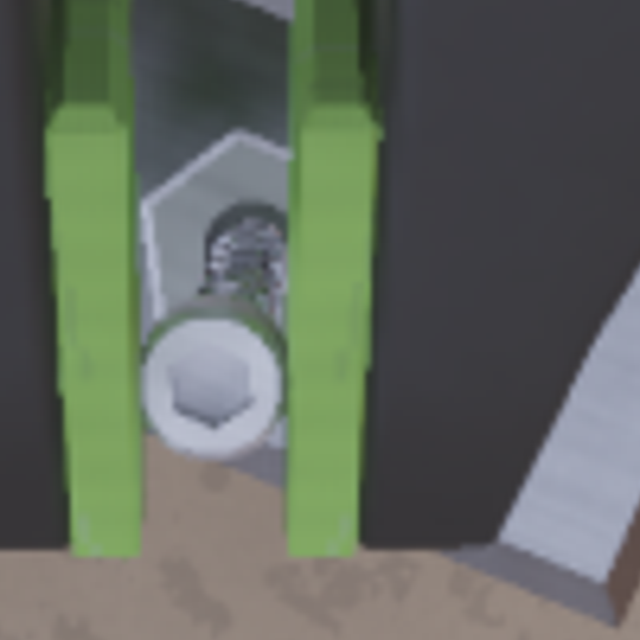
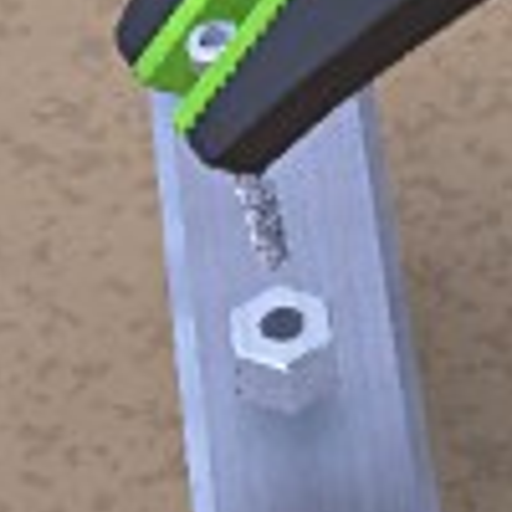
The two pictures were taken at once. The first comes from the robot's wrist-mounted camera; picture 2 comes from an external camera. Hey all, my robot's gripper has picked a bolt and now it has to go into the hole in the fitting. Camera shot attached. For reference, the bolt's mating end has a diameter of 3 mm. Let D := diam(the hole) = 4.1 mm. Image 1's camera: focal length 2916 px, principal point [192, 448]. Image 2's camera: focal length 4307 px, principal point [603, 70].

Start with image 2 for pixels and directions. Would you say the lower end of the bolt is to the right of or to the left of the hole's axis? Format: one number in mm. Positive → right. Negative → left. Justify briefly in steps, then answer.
Tip at [275, 259], hole at [282, 324]
Gap along the axis ≈ 8.5 mm
Pushed straight in, it lands at [282, 324]
Its miss has a component of 0.1 px left
Scale that way ≈ 11.46 px/mm
Offset = 0.1 / 11.46 = 0.0 mm
So: 0.0
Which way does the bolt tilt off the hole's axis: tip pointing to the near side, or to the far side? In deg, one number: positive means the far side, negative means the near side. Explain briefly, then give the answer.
If it were straight, the bolt would be seen about 42° from end-on
It's seen about 43° from end-on
Its back end leans 43 - 42 = 1° to the far side, so its tip points to the near side
So: -1
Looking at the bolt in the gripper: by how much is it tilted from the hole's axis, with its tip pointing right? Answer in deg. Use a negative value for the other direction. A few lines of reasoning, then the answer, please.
Tip at [275, 259]
20 mm back along its center line: [231, 101]
If it were straight, that would be at [259, 97]
The difference has a component of 27.8 px left
At about 12.12 px/mm, that's 27.8 / 12.12 = 2.3 mm
Its back end leans asin(2.3 / 20) = 7° that way, so its tip points right
So: 7
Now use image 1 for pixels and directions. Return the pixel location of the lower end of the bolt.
[252, 257]
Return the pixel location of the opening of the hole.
[252, 250]
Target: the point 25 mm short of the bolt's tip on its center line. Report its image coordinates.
[215, 370]
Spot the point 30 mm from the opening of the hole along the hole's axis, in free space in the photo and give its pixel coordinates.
[254, 279]
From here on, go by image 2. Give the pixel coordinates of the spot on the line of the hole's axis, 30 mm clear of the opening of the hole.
[258, 84]
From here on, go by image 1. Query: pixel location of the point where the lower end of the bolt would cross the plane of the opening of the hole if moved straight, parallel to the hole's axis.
[252, 250]
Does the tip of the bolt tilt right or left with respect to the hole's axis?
Right
